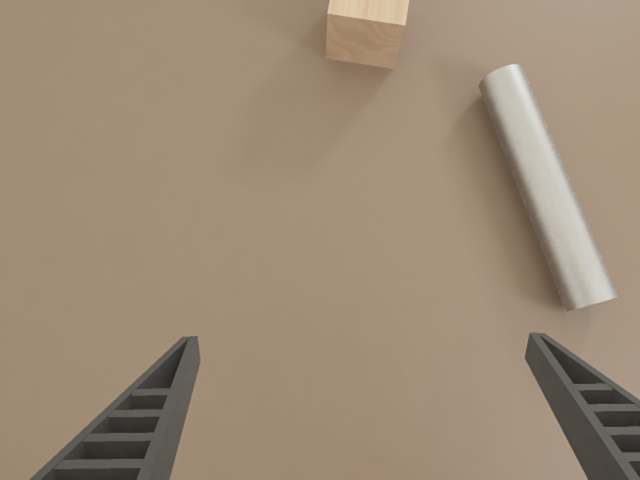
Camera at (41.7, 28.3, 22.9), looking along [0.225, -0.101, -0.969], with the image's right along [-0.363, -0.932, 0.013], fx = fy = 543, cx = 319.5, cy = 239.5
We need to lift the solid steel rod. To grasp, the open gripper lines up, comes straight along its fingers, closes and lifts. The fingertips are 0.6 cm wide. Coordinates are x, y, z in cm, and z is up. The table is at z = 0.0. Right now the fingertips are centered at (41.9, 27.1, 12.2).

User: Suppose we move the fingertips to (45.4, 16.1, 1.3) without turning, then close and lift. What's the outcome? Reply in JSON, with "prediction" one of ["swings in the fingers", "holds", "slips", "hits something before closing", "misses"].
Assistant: {"prediction": "holds"}
